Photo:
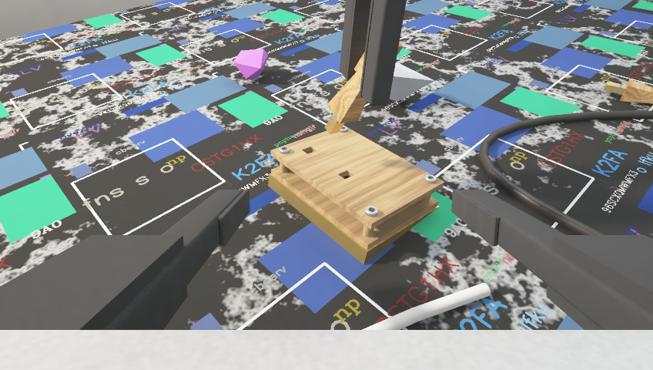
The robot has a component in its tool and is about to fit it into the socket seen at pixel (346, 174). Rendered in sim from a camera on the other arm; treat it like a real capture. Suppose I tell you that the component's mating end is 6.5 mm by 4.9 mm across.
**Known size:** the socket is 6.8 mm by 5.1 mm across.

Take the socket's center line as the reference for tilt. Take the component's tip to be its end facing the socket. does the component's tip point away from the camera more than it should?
yes
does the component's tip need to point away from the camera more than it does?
no
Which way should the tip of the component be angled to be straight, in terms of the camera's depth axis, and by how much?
Toward the camera, 13.6°
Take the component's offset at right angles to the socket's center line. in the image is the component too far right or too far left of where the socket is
too far left
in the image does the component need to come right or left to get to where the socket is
right
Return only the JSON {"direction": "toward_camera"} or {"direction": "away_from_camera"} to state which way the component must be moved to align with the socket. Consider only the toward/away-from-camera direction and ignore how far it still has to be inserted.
{"direction": "toward_camera"}
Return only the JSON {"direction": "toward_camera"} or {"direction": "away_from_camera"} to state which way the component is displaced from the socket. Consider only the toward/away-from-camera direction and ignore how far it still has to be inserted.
{"direction": "away_from_camera"}
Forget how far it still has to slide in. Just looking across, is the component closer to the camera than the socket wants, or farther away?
farther away
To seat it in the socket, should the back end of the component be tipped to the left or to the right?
left
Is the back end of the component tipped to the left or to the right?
right
